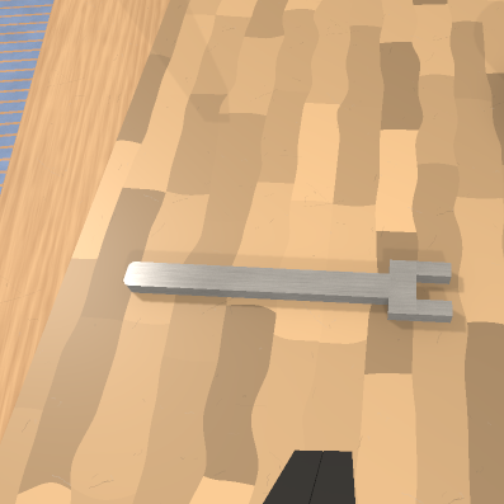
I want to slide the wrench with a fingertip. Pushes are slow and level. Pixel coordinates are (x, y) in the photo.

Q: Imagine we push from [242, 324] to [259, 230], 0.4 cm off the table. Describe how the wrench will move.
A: It slides, and turns clockwise by about 30° (seen from above).
